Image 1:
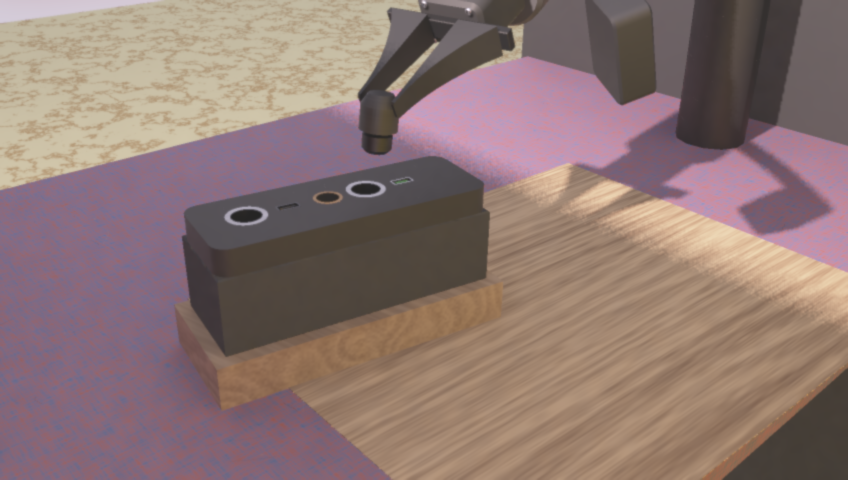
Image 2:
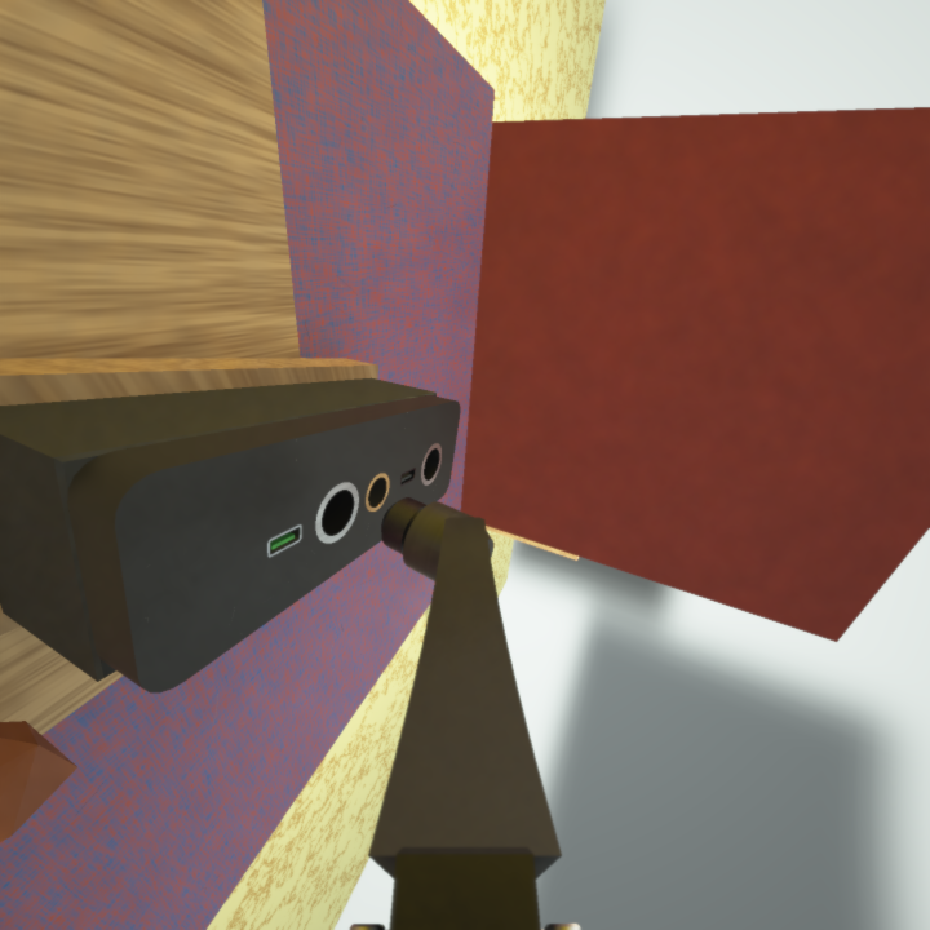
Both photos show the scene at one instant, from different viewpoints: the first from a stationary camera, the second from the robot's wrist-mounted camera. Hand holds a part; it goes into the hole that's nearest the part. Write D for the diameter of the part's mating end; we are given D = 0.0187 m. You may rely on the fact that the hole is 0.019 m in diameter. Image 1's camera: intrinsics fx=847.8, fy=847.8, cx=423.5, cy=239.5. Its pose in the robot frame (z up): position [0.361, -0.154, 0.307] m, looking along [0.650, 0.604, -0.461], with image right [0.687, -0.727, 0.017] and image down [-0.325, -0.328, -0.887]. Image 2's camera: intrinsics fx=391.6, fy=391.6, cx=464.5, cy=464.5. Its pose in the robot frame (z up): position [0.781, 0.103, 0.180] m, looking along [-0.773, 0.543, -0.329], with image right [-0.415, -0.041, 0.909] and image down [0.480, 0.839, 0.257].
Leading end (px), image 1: (376, 151)
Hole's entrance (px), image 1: (365, 189)
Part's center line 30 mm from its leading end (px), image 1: (380, 103)
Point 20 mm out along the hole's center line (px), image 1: (365, 159)
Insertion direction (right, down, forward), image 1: [-0.02, 0.89, 0.46]
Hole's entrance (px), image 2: (338, 512)
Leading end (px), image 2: (393, 519)
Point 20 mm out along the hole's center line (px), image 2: (381, 528)
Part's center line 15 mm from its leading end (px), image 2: (427, 535)
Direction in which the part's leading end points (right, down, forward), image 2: [-0.85, -0.31, 0.43]
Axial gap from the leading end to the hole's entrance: 27 mm
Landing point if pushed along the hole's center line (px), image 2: (333, 497)
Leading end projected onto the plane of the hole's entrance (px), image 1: (376, 192)
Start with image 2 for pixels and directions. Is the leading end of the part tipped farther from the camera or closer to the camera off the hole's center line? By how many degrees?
Farther, 5°
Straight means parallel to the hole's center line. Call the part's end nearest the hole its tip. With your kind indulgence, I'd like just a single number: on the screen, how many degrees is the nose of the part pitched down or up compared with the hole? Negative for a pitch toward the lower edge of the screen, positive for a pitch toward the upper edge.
+5°
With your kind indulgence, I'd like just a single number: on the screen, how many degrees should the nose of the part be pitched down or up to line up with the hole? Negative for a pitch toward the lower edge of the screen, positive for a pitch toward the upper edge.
-5°
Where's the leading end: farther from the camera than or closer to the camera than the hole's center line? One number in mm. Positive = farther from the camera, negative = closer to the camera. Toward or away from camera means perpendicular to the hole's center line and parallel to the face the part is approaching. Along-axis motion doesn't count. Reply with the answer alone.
-7
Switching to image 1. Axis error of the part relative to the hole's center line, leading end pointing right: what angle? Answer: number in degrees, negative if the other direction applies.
-6
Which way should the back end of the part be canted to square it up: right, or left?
It should be canted left.
